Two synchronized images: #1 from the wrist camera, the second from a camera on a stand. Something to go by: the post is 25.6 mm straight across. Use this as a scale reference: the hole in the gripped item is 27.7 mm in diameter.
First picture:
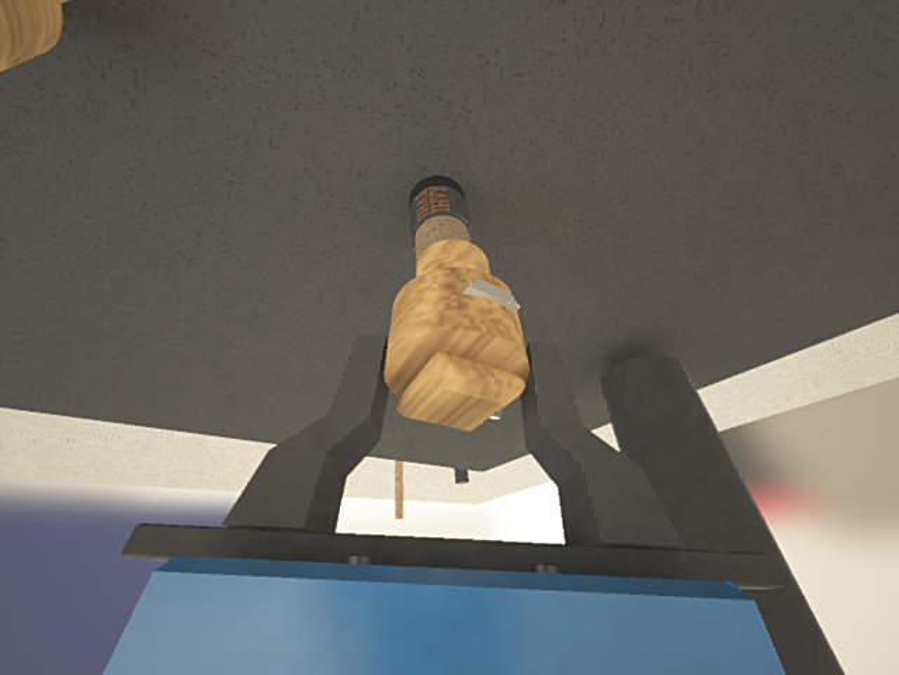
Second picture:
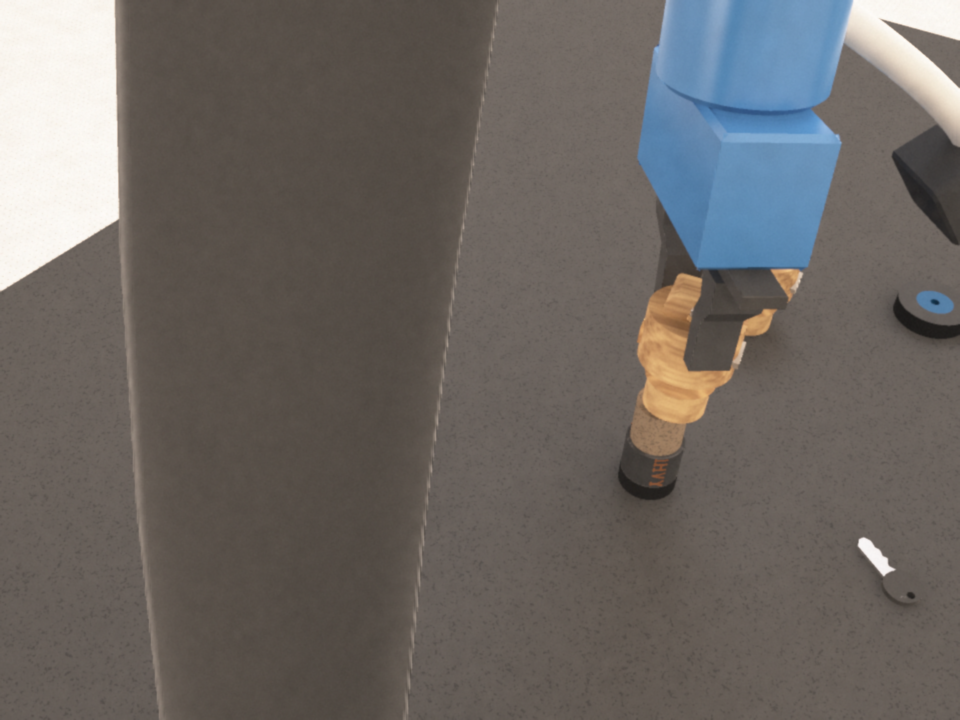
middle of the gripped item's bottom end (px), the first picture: [452, 270]
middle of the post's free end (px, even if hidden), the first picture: [446, 275]
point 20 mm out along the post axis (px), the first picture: [450, 310]
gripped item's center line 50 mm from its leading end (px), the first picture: [456, 369]
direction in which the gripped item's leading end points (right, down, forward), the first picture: [-0.02, -0.76, 0.65]
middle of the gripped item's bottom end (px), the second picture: [673, 403]
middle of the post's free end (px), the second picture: [663, 402]
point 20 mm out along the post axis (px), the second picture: [670, 371]
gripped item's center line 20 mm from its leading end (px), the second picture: [682, 370]
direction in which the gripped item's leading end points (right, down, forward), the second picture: [-0.09, 0.79, 0.61]
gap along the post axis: 1.6 mm
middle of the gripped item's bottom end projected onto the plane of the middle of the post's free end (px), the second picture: [672, 405]
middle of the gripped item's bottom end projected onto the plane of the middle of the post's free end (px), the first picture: [452, 267]
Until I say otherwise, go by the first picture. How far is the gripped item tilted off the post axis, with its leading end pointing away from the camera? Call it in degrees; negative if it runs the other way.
4
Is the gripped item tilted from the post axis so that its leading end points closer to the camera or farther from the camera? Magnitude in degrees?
farther, 4°
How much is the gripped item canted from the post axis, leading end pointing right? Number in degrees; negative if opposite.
4
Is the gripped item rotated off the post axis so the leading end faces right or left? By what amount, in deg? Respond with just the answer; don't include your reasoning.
right, 4°
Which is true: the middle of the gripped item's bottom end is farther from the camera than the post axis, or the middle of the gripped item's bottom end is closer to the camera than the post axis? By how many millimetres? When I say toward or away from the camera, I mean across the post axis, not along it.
closer, 3.5 mm
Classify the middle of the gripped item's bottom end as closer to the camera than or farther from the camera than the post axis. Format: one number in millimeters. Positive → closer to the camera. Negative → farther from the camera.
3.5
